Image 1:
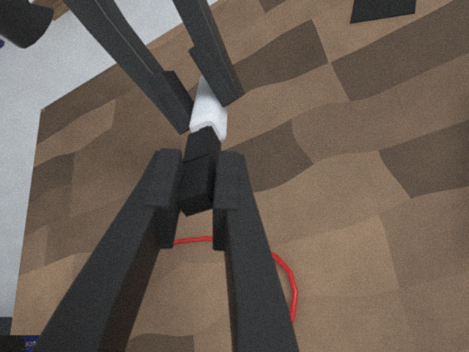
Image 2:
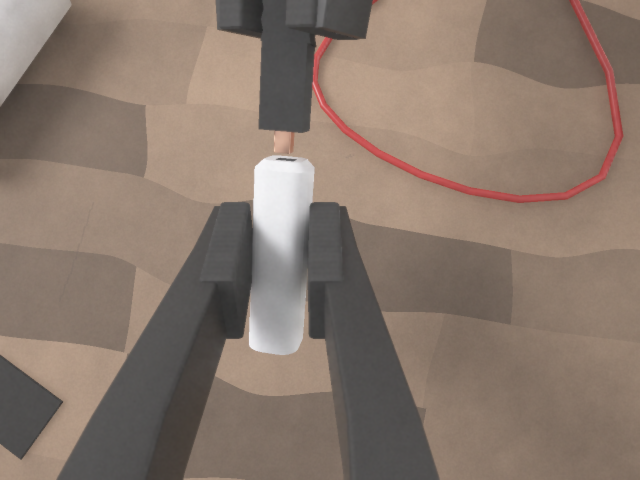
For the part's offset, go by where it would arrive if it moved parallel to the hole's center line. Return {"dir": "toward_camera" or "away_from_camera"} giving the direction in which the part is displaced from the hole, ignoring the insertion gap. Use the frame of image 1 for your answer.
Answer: {"dir": "toward_camera"}
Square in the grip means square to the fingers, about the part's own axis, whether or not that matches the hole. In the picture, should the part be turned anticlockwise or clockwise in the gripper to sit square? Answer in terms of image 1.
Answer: clockwise
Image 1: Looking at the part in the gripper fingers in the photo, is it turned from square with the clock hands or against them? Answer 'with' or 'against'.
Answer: against
